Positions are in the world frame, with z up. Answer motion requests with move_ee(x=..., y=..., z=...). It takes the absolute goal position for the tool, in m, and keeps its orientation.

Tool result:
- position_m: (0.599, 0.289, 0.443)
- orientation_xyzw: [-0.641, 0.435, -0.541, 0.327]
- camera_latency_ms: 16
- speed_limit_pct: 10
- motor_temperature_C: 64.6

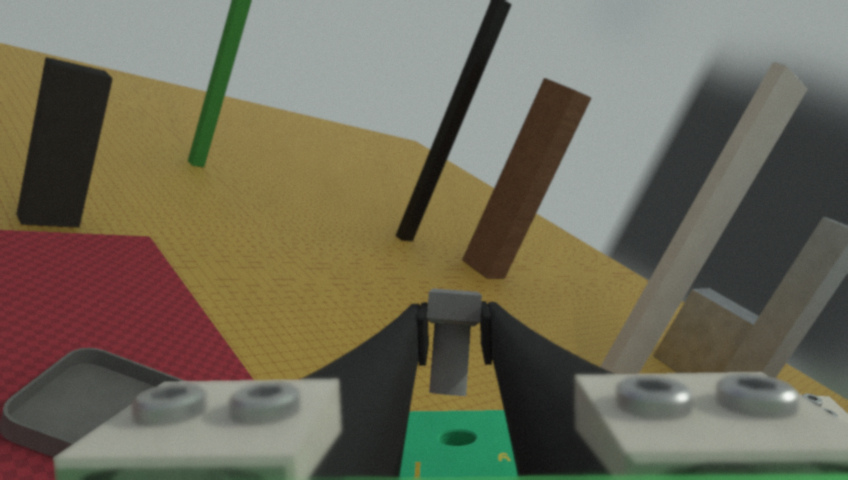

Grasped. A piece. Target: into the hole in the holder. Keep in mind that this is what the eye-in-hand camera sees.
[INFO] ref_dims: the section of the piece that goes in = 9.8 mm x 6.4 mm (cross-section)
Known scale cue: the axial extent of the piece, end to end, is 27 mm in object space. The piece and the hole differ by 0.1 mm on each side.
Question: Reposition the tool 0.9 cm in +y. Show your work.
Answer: Now at (0.599, 0.289, 0.443)
Move by (0.000, 0.009, 0.000)
x: 0.599 + 0.000 = 0.599
y: 0.289 + 0.009 = 0.298
z: 0.443 + 0.000 = 0.443
So: move_ee(x=0.599, y=0.298, z=0.443)
